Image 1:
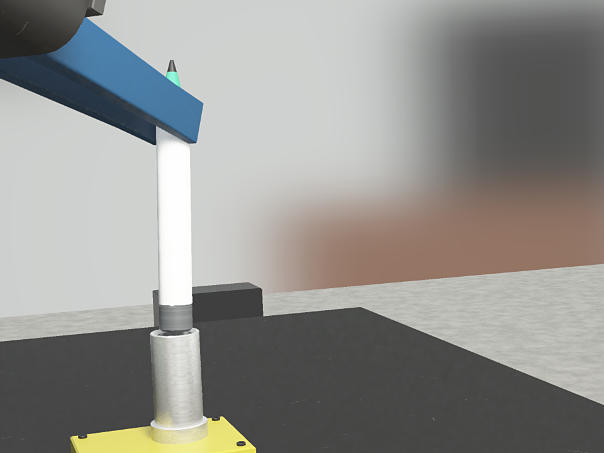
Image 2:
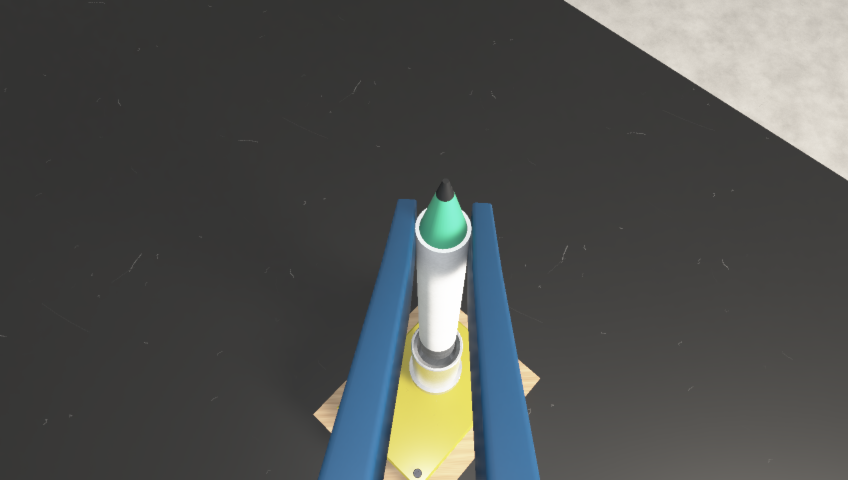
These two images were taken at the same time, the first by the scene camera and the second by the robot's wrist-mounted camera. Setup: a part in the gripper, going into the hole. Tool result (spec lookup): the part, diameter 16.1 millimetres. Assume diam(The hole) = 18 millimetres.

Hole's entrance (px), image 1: [174, 331]
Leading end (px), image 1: [175, 330]
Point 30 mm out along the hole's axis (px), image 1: [171, 270]
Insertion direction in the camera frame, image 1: [0.04, 1.00, 0.08]
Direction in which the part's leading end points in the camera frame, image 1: [0.01, 1.00, 0.03]
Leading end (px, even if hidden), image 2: [437, 342]
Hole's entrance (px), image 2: [436, 345]
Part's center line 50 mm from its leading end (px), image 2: [439, 301]
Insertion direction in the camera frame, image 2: [0.01, 0.42, 0.91]
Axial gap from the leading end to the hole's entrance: 0.6 mm
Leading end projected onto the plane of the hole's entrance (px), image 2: [437, 342]
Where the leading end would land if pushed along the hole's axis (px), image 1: [175, 331]

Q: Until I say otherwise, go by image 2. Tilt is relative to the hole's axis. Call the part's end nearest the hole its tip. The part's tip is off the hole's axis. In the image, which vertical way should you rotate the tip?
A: Up

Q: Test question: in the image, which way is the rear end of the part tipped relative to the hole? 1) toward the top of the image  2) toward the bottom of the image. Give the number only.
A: 1

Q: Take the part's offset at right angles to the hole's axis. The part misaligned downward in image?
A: No

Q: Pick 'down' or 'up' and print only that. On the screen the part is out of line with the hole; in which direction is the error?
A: up

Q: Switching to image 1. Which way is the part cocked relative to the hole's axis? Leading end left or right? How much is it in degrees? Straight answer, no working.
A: Left, 2 deg

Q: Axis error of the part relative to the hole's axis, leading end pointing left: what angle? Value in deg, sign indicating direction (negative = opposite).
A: 2
